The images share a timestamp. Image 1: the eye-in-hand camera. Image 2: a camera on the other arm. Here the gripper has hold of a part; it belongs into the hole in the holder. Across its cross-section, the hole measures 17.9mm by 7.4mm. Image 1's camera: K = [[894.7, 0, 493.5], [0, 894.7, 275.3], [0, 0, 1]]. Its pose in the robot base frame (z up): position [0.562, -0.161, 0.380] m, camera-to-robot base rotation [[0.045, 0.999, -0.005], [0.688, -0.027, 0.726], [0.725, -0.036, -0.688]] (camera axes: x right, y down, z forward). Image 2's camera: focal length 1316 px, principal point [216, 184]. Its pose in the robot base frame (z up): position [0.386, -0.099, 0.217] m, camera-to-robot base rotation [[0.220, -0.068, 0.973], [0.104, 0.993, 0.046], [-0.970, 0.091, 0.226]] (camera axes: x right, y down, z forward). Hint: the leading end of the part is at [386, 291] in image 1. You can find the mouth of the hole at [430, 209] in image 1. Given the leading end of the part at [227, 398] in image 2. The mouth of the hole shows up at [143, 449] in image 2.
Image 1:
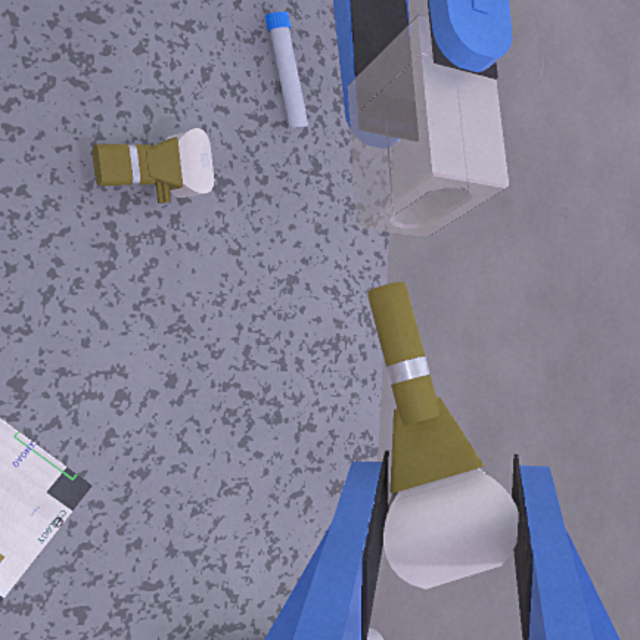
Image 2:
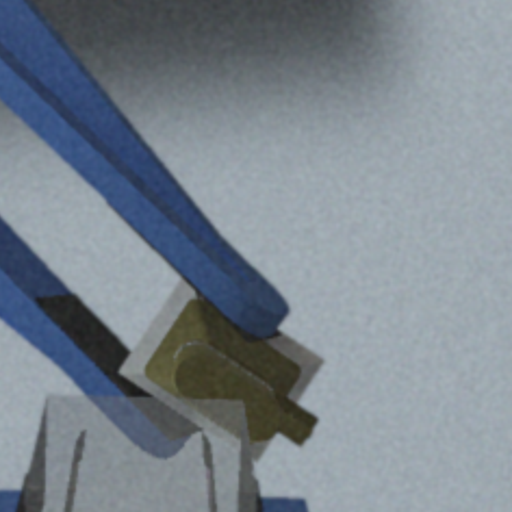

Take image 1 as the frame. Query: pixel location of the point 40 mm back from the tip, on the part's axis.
[446, 518]
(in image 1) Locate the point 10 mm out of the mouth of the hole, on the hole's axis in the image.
[435, 265]
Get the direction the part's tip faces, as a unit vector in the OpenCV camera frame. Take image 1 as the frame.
[-0.27, -0.96, 0.12]
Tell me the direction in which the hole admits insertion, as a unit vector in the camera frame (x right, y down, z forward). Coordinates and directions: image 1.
[-0.11, -0.95, 0.29]
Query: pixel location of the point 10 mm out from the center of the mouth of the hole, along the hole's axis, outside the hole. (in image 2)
[144, 420]
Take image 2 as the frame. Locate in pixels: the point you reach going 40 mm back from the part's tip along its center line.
[221, 366]
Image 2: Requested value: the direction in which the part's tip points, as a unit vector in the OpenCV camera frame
[0.02, -0.03, -1.00]
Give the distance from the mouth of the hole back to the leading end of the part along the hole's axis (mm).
11.5 mm
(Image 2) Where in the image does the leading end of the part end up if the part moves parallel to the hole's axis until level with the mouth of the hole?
[231, 429]
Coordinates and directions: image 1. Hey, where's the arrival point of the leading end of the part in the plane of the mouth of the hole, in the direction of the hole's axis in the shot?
[381, 229]
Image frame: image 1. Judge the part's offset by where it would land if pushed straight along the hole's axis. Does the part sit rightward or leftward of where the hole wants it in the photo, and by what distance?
Leftward, 8.7 mm
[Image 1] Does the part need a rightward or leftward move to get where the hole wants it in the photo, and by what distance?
Rightward, 8.7 mm
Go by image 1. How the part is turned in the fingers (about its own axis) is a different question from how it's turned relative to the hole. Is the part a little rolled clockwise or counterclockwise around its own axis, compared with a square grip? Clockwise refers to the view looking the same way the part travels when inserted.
Clockwise
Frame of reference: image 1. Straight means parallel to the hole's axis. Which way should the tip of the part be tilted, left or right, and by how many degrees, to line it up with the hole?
Right, 10 degrees
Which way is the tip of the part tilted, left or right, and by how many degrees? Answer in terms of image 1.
Left, 10 degrees
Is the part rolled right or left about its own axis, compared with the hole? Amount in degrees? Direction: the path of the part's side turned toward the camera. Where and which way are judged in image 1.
Left, 31°
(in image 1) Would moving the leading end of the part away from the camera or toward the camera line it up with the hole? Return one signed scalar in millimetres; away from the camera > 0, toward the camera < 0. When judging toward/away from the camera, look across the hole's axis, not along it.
-8.0
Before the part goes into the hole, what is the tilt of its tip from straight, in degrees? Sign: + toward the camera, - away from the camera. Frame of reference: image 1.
+9°
